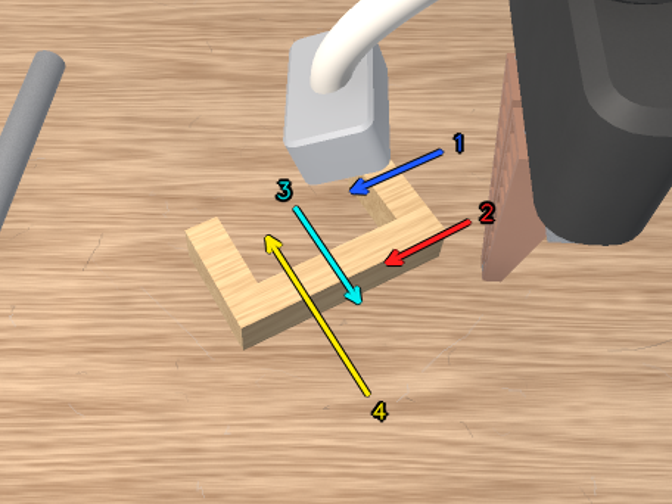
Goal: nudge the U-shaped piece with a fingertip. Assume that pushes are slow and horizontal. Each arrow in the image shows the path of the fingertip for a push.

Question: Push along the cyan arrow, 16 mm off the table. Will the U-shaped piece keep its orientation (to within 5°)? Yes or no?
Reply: Yes
